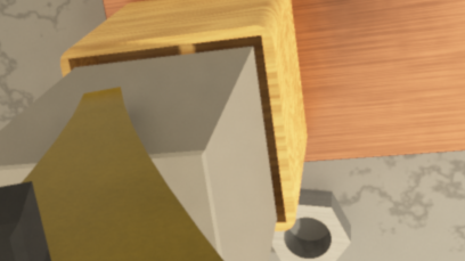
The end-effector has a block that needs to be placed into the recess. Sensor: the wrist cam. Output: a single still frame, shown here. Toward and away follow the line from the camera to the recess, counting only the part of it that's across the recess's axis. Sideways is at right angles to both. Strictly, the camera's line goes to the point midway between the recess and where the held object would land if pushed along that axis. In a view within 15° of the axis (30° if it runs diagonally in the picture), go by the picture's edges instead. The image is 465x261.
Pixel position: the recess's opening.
[177, 140]
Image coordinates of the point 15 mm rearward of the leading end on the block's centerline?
[163, 164]
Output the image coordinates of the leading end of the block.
[176, 142]
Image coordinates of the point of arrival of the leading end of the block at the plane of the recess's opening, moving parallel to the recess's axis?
[177, 140]
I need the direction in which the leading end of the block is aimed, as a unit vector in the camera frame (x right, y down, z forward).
[0.26, -0.35, 0.90]
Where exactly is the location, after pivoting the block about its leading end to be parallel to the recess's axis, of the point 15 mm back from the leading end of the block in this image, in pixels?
[163, 164]
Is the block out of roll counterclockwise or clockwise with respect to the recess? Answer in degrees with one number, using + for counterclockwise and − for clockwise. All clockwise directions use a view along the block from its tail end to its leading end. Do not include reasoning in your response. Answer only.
0
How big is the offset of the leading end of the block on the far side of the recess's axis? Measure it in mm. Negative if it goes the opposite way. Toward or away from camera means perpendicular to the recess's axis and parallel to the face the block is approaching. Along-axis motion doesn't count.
0.1
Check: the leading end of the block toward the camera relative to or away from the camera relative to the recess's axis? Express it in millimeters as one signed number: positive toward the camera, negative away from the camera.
-0.1
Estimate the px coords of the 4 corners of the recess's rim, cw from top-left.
[68, 58], [261, 35], [286, 222], [105, 231]
